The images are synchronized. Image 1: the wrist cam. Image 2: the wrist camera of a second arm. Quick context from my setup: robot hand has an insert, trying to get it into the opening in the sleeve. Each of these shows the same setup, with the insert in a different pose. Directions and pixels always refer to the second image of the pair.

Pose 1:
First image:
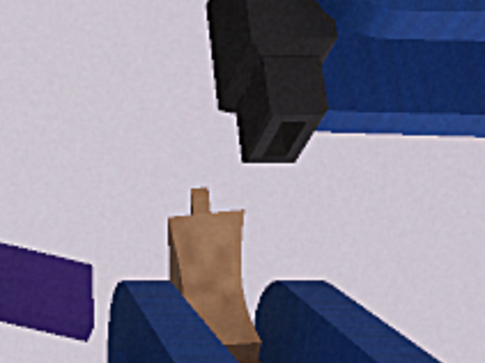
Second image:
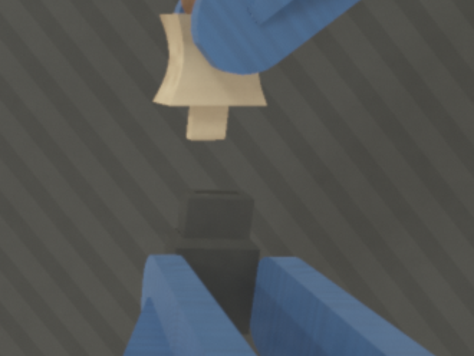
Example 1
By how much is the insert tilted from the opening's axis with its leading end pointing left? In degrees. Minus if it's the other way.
0
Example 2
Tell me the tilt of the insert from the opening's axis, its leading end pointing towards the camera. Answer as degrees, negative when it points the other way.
0
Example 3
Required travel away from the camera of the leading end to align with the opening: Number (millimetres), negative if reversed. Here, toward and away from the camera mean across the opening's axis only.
-9.3
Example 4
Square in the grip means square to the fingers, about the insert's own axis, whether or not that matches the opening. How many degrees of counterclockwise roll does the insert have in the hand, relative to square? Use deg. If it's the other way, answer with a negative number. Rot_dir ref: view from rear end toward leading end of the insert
13
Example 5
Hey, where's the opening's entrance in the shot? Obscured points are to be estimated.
(216, 192)
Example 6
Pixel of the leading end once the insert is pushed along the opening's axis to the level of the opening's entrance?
(201, 181)

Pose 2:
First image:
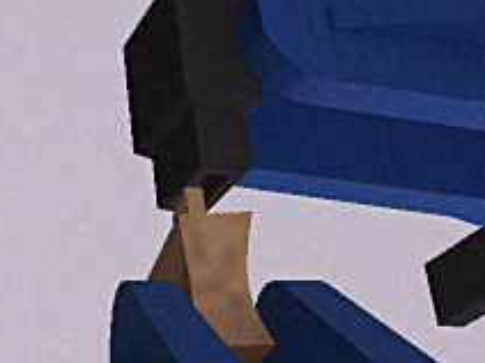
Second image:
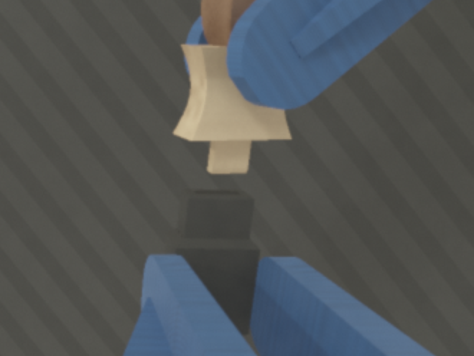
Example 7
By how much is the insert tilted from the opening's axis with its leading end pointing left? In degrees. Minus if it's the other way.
0
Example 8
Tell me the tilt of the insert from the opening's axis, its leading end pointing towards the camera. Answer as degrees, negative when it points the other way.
-2
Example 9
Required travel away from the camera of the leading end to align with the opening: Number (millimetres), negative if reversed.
-3.9
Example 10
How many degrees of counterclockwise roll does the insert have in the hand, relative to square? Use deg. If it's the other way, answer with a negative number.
0
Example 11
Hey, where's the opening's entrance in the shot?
(216, 192)
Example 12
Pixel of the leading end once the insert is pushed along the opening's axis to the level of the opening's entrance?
(225, 188)

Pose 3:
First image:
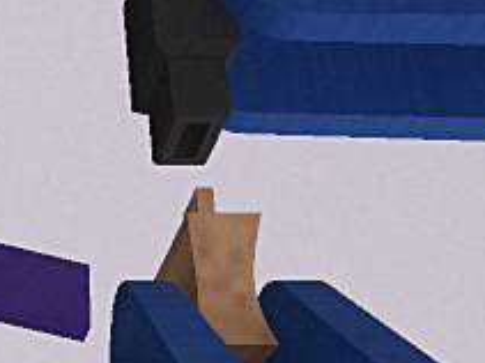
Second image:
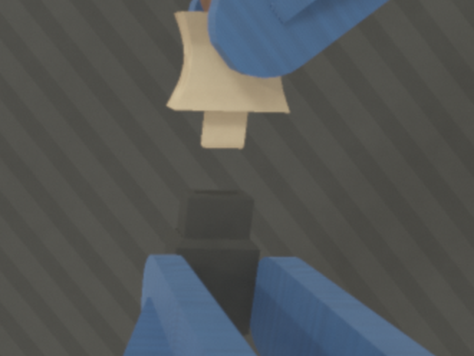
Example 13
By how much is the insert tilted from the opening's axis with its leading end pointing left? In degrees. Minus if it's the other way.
0
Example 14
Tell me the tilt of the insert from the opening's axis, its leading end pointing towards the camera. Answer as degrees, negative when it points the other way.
0
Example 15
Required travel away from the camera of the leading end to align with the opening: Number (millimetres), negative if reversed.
0.0
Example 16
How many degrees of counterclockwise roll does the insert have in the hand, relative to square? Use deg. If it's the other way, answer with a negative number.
0
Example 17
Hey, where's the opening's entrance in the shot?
(216, 192)
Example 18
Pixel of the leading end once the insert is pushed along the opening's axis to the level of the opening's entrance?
(216, 192)

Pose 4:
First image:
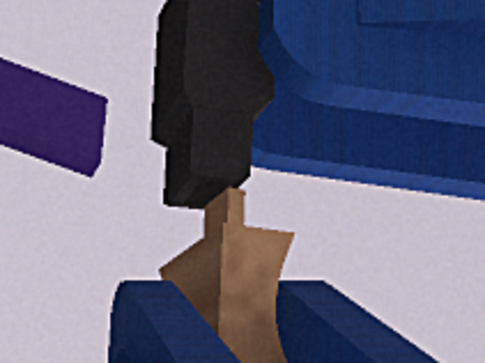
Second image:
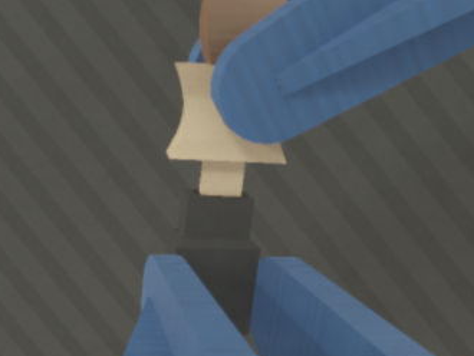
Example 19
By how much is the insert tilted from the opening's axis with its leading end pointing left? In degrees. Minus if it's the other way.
0
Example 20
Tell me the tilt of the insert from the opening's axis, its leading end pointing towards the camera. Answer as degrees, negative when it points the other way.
0
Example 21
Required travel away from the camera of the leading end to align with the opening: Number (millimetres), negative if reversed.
2.0
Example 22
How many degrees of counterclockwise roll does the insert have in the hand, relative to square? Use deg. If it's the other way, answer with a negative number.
-8
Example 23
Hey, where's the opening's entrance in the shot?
(216, 192)
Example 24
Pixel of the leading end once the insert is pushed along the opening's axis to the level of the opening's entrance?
(219, 195)

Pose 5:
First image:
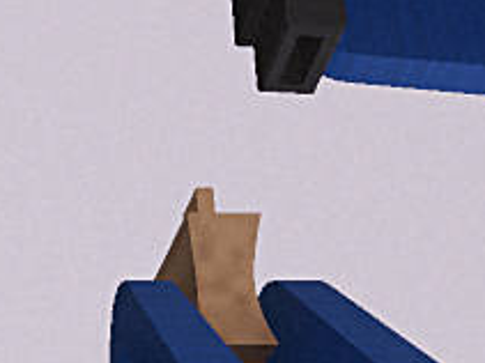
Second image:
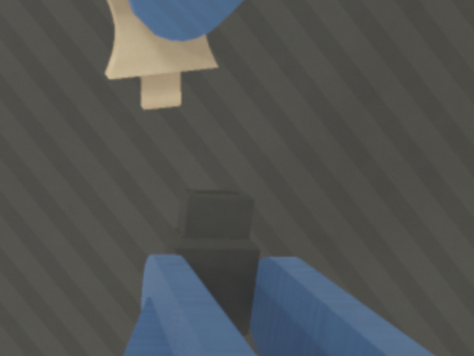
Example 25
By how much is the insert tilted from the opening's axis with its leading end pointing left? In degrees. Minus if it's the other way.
-6
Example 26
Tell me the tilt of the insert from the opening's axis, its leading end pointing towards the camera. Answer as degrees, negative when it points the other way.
-6
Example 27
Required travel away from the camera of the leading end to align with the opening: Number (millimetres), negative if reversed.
-7.2
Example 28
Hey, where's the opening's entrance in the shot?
(216, 192)
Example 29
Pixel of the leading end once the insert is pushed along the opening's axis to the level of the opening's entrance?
(155, 180)
